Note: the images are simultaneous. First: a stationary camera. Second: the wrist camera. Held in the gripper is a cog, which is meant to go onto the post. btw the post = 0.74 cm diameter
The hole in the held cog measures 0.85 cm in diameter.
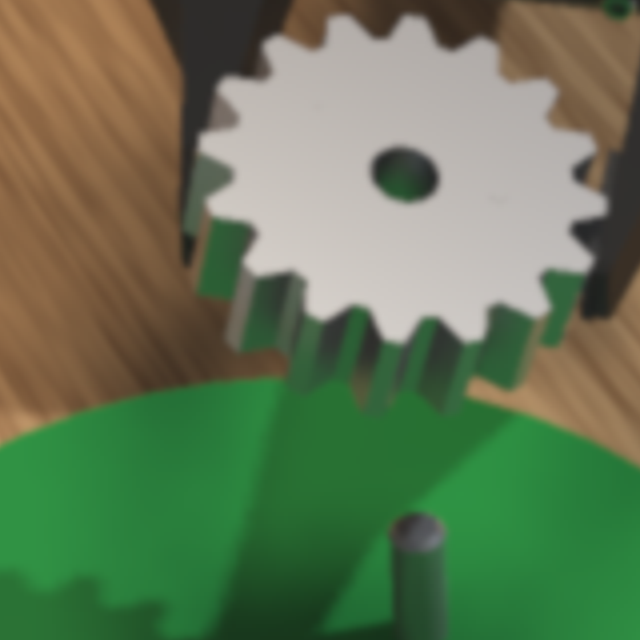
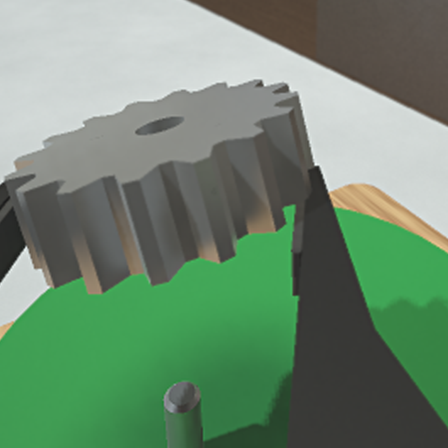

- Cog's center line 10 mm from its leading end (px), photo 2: [168, 154]
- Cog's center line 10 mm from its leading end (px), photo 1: [397, 202]
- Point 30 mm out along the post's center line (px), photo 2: [173, 276]
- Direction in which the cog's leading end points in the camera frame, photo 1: [-0.21, 0.51, 0.84]
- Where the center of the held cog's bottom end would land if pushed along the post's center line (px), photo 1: [396, 520]
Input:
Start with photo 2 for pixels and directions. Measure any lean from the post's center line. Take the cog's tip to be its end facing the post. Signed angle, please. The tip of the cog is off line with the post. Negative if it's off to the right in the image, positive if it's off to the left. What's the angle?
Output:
-11°
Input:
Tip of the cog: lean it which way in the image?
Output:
Left
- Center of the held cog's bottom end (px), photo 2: [182, 206]
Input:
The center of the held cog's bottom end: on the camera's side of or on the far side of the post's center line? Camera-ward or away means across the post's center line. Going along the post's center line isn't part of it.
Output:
Camera's side
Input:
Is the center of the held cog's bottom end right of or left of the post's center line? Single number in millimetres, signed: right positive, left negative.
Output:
2.5
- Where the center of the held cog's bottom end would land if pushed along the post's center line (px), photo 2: [194, 397]
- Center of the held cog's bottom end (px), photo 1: [383, 252]
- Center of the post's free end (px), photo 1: [416, 526]
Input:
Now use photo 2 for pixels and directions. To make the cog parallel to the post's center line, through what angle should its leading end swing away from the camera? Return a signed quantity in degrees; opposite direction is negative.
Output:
12
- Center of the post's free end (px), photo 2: [181, 393]
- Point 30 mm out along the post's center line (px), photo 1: [409, 358]
